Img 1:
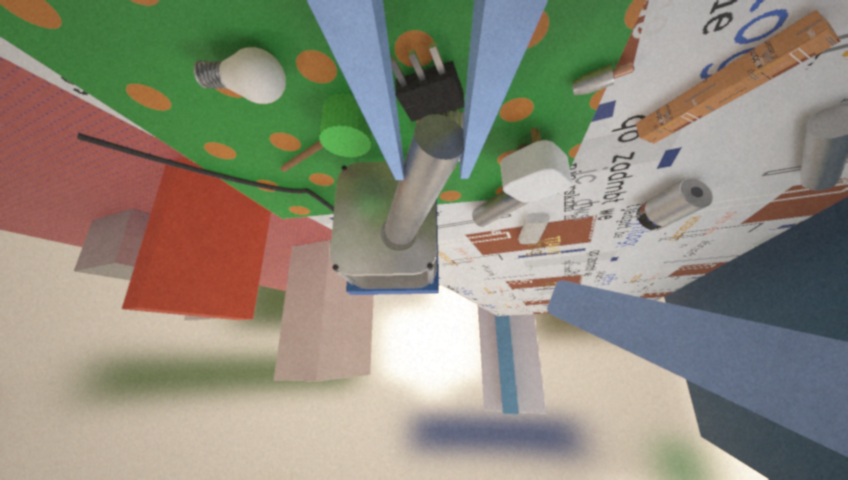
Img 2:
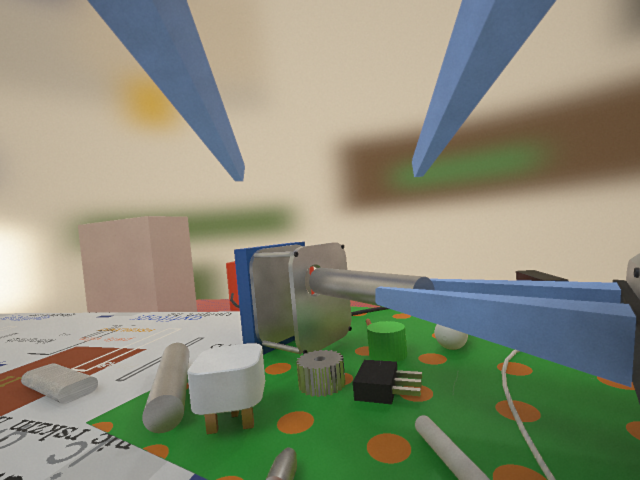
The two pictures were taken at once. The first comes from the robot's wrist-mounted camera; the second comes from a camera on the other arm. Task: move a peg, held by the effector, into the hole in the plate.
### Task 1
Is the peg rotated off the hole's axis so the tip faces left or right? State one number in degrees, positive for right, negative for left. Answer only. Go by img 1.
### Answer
-15

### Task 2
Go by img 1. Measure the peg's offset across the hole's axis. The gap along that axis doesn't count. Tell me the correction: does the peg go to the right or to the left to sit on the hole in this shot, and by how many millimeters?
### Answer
To the left, 1.2 millimeters

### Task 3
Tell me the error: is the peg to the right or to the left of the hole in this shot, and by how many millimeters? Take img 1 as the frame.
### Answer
To the right, 1.2 millimeters

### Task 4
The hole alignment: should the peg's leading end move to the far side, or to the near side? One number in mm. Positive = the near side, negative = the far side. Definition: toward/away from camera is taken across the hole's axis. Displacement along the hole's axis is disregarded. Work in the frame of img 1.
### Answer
-0.5
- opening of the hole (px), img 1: (399, 232)
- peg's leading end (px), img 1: (400, 229)
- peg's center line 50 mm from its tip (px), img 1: (413, 199)
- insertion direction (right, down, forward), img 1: [0.03, 0.33, 0.94]
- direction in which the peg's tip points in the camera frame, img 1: [-0.23, 0.34, 0.91]
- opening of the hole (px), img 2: (315, 280)
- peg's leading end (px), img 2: (319, 280)
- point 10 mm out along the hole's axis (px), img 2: (323, 280)
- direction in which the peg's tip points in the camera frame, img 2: [-0.58, 0.02, 0.81]
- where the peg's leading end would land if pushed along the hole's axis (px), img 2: (314, 280)
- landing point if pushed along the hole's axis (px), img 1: (401, 232)
